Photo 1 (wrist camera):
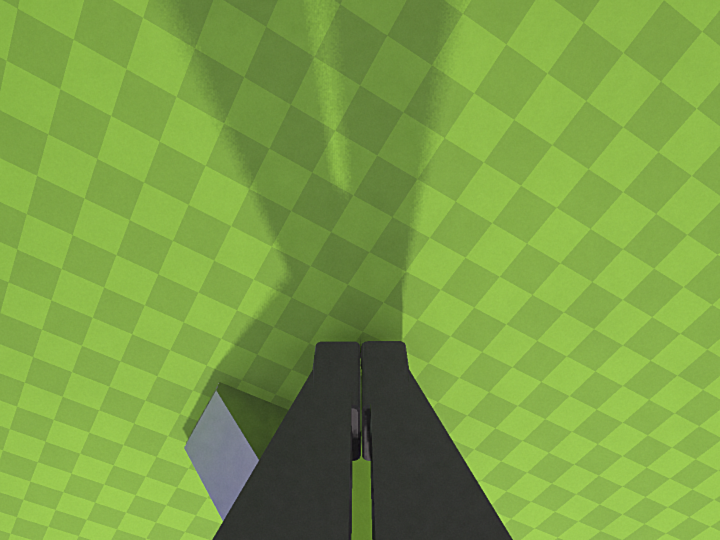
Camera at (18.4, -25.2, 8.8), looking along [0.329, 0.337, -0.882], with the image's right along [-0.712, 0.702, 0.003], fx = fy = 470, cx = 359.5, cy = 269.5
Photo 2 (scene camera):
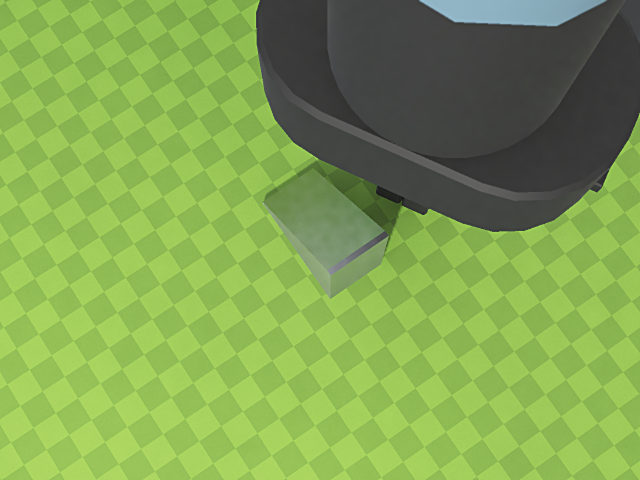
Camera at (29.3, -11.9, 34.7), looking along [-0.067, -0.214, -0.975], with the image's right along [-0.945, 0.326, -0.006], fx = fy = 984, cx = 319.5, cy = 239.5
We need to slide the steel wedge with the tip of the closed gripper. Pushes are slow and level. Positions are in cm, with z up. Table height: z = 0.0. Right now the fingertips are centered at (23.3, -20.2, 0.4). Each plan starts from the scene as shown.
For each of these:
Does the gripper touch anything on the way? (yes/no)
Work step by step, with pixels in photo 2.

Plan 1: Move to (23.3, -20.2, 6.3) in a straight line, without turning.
Path of the gripper's tip: (408, 187) to (424, 132)
Height above the table: 0.4 cm to 6.3 cm
Nothing is in the way.
Answer: no

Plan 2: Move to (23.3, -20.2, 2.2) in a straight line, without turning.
Path of the gripper's tip: (408, 187) to (412, 172)
Height above the table: 0.4 cm to 2.2 cm
Nothing is in the way.
Answer: no

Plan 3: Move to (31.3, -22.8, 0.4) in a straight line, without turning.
Path of the gripper's tip: (408, 187) to (175, 191)
Height above the table: 0.4 cm to 0.4 cm
After 1.5 cm, a finger hits the steel wedge at (331, 184).
Answer: yes

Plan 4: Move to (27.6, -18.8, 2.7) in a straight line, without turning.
Path of the gripper's tip: (408, 187) to (306, 247)
Height above the table: 0.4 cm to 2.7 cm
After 1.3 cm, a finger hits the steel wedge at (345, 197).
Answer: yes

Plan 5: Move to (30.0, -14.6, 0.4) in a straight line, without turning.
Path of the gripper's tip: (408, 187) to (282, 396)
Height above the table: 0.4 cm to 0.4 cm
After 1.2 cm, a finger hits the steel wedge at (350, 201).
Answer: yes
